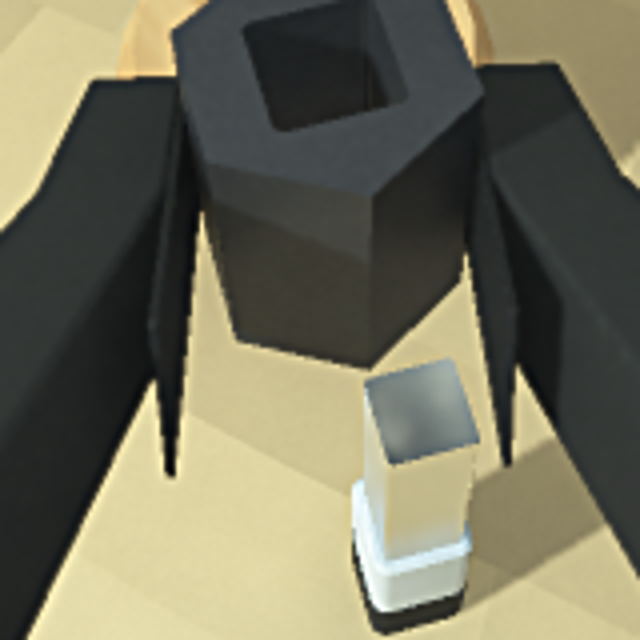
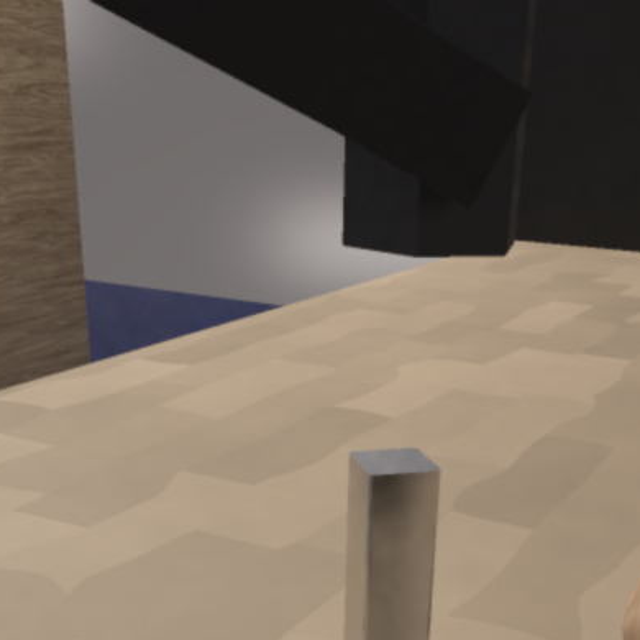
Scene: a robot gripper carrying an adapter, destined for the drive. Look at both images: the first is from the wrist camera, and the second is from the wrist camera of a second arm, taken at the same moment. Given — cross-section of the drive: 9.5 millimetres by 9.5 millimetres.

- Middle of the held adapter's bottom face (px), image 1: (331, 255)
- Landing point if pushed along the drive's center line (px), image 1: (335, 374)
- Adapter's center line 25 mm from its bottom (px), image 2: (443, 17)
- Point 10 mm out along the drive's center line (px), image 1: (424, 369)
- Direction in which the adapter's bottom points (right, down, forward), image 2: [-0.03, 0.90, 0.43]
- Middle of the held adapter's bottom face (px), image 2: (430, 245)
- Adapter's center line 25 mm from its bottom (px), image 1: (325, 91)
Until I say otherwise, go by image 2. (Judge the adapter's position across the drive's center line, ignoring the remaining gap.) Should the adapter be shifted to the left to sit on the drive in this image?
Yes
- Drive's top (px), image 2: (394, 460)
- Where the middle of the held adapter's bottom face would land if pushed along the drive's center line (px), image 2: (419, 441)
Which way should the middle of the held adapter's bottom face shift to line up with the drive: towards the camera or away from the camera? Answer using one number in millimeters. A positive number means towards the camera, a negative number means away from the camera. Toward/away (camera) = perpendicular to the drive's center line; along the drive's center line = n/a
+8.8
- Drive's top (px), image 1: (421, 410)
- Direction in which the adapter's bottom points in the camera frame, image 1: [0.02, 0.54, 0.84]
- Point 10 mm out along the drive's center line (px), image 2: (397, 383)
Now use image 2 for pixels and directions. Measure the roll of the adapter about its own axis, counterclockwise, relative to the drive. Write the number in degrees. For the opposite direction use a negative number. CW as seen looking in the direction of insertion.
+1
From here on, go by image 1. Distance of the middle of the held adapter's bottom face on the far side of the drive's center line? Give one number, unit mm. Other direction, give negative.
+3.6
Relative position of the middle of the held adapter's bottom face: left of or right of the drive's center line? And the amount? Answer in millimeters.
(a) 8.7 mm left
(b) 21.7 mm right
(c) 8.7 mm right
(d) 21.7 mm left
a
